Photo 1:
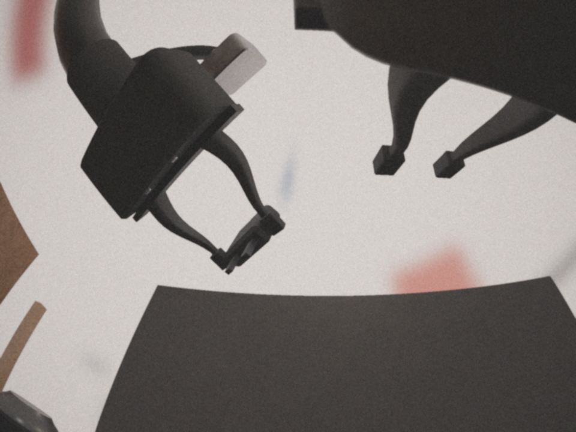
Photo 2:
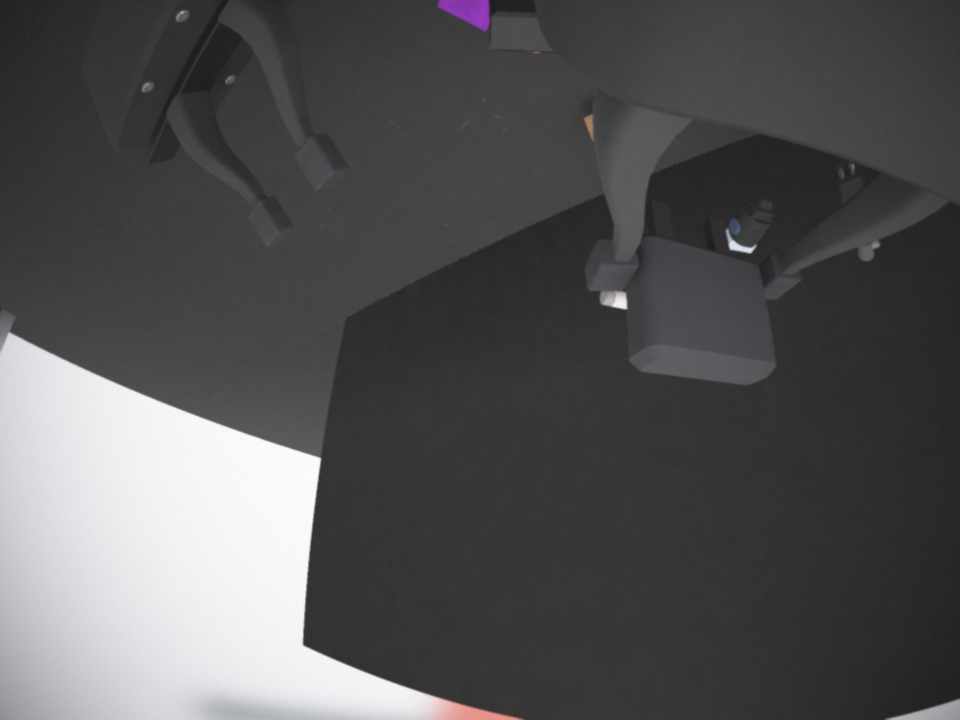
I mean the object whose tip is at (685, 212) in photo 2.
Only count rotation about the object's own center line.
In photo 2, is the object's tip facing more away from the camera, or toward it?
away
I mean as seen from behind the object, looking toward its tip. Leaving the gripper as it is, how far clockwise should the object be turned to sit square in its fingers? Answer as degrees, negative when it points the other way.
-8
